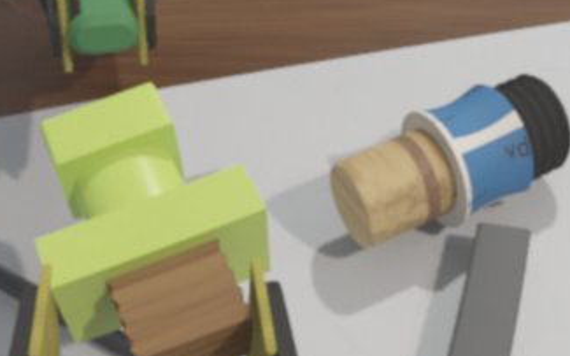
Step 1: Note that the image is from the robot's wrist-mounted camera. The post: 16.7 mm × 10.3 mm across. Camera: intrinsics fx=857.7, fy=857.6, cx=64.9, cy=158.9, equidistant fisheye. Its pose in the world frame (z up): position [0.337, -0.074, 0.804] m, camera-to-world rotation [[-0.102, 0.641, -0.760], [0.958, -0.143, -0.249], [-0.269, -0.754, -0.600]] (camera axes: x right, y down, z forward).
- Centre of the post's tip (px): (104, 37)
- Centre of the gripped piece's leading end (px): (103, 130)
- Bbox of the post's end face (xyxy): [77, 24, 131, 50]
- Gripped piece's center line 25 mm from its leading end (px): (143, 223)
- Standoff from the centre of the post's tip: 32.3 mm
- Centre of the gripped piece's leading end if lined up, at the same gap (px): (116, 113)
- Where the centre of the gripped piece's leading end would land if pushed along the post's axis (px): (93, 53)
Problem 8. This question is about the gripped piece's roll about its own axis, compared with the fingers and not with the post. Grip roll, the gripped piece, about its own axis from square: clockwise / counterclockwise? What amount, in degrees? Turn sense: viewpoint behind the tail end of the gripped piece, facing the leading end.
8.3° counterclockwise
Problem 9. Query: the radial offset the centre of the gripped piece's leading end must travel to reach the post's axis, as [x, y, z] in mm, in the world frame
[-0.6, 3.4, 3.3]
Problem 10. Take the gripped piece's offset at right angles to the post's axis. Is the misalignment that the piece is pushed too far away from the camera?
Yes
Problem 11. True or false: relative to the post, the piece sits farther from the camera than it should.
True
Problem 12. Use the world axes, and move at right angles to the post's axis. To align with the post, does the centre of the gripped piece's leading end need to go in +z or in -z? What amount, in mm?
3.3 mm +z
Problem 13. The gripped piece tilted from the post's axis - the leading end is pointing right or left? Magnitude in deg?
11.2° left
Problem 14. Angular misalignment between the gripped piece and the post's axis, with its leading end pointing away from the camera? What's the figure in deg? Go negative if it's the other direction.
-11.7
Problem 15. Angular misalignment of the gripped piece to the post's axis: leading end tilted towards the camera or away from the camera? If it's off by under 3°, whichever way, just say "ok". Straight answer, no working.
Towards
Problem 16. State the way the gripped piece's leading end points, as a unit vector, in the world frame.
[-0.93, -0.31, 0.19]
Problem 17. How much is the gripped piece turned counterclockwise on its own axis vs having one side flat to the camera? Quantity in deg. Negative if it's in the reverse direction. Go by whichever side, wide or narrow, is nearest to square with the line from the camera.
-4.7
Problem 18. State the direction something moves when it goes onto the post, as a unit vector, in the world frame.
[-0.99, -0.15, -0.04]
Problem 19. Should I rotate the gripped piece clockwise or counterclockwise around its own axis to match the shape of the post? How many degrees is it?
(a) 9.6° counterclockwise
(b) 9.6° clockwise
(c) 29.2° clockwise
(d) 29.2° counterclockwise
b
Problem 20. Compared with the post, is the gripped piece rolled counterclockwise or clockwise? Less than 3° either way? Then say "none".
Counterclockwise
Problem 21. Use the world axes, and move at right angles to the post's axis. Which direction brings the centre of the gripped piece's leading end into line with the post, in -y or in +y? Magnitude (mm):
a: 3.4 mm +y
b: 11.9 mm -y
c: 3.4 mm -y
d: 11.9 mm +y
a
